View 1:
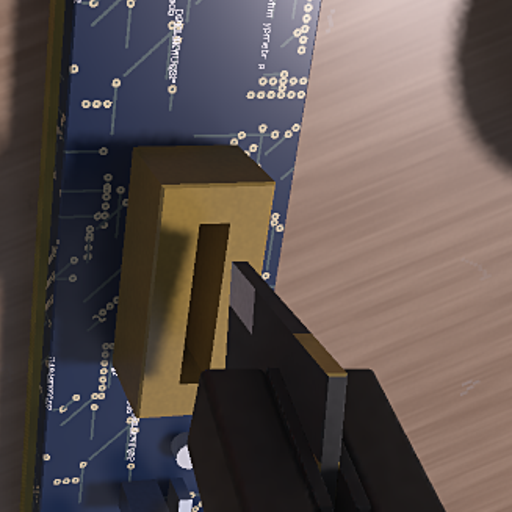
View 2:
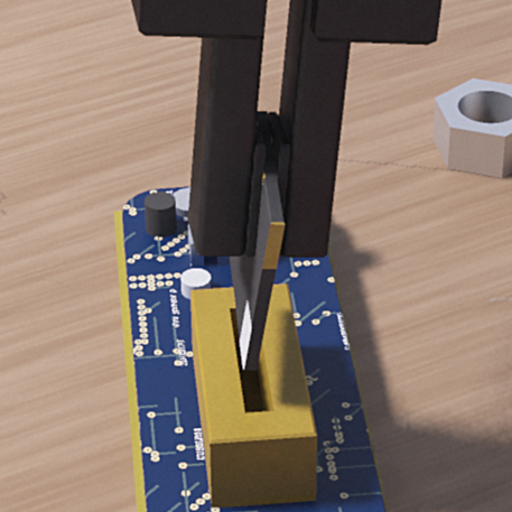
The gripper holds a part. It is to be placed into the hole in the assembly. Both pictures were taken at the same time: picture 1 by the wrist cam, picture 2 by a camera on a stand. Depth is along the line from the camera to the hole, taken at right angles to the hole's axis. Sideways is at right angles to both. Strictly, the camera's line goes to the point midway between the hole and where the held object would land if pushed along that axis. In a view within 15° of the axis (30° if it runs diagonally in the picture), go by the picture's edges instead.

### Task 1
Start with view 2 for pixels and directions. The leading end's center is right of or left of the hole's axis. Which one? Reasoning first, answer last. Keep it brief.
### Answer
Leading end at (242, 313), hole at (250, 358)
Gap along the axis ≈ 8.5 mm
Pushed straight in, it lands at (243, 355)
Its miss has a component of 7.4 px left
Scale that way ≈ 6.28 px/mm
Offset = 7.4 / 6.28 = 1.2 mm
Answer: left
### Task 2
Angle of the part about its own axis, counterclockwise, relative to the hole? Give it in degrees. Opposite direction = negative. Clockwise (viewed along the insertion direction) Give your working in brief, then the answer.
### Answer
Across its leading end, its midline runs from (236, 313) to (249, 313)
Matched to the hole, that would run from (236, 313) to (249, 313)
So it's rolled about 0°
Answer: 0
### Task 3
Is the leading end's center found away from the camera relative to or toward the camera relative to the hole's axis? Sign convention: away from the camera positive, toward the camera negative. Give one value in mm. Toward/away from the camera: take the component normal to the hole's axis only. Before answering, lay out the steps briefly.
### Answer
View 2: leading end at (242, 313), hole at (250, 358)
View 1: leading end at (233, 345), hole at (204, 306)
Let g be the gap along the axis, d the offset away from view 2's camera, and s the offset to the right in view 2
s ≈ -1.2 mm
In view 2 it looks 7.0 mm out along the axis: 0.77 g + 0.63 d = 7.0
In view 1 it looks 0.4 mm across the axis (right is positive): -0.64 d - 0.77 s = 0.4
Solving: g = 8.4 mm, d = 0.8 mm
Answer: 0.8
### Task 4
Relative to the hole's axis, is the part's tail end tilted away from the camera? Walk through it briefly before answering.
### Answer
Leading end at (242, 313)
30 mm back along its center line: (267, 175)
If it were straight, that would be at (240, 153)
The difference has a component of 17.9 px toward the camera
At about 3.79 px/mm, that's 17.9 / 3.79 = 4.7 mm
Its tail end leans asin(4.7 / 30) = 9° that way, so its leading end points away from the camera
Answer: no
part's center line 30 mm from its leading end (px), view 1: (320, 475)
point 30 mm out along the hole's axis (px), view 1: (300, 453)
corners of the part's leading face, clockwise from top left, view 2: (229, 258), (242, 258), (256, 371), (243, 371)
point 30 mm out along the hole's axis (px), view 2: (249, 203)
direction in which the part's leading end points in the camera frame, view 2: [-0.12, 0.70, 0.71]
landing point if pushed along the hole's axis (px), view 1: (210, 311)
